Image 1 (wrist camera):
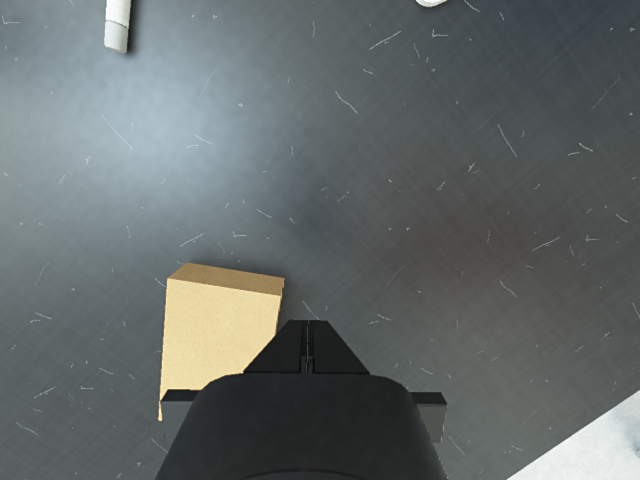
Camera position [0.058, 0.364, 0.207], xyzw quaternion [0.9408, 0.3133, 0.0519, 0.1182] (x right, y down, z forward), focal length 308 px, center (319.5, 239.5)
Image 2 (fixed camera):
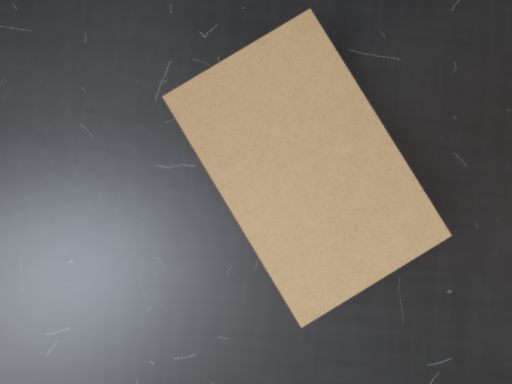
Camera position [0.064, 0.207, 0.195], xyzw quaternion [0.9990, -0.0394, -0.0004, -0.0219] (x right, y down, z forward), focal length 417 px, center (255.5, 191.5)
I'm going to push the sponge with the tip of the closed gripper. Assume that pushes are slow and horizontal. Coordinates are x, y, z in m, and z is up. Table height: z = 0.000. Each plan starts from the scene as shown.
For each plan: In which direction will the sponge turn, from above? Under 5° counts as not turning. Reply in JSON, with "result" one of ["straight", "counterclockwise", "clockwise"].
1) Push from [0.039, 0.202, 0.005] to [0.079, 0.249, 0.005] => {"result": "clockwise"}
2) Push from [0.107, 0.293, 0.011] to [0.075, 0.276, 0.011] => {"result": "counterclockwise"}
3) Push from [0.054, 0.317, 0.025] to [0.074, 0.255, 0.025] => {"result": "straight"}
